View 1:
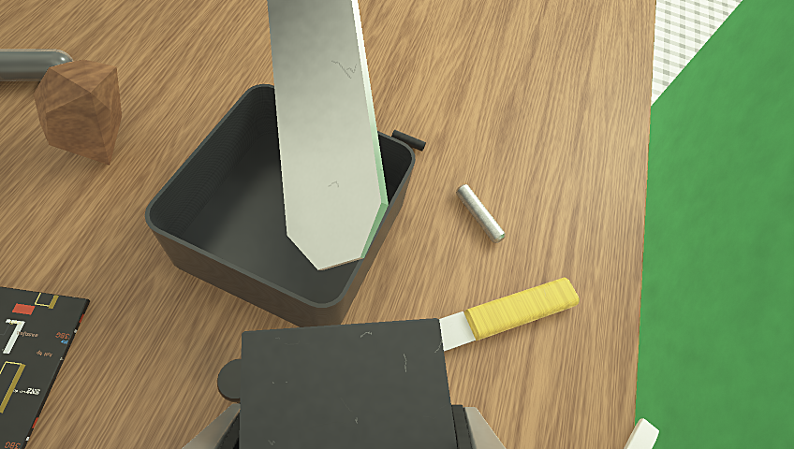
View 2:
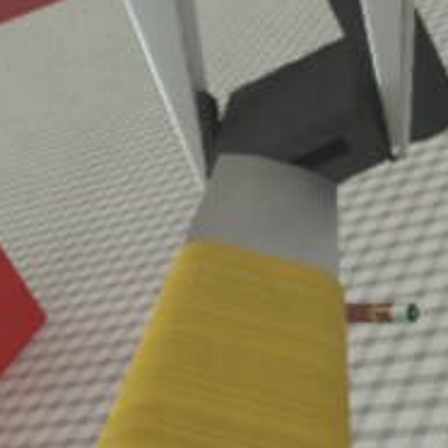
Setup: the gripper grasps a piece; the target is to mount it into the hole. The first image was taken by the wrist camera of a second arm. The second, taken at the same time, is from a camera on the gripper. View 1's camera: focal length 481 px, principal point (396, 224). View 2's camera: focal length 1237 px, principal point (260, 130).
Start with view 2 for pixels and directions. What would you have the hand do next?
Tilt the piece's tail end 7° away from the camera, pivoting on its tip. Turn it 42° counterclockwise, as seen from its tail end. Move the piece 0.0030 m right and 0.0044 m away from the camera. Then slide it straight in.
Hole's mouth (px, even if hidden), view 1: (341, 331)
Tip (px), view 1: (340, 264)
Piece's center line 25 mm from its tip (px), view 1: (325, 136)
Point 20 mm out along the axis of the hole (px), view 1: (335, 227)
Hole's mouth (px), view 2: (294, 169)
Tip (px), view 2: (278, 164)
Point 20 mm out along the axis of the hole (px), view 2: (290, 208)
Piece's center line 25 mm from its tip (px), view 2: (272, 199)
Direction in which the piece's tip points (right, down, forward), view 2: [0.05, -0.20, 0.98]
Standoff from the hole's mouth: 0.0108 m
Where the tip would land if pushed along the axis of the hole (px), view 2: (281, 145)
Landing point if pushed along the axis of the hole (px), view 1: (344, 325)
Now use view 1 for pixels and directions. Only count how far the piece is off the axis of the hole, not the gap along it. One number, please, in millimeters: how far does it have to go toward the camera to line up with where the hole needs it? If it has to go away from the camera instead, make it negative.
-5.3 mm
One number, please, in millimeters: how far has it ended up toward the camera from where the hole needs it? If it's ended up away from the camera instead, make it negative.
+5.3 mm
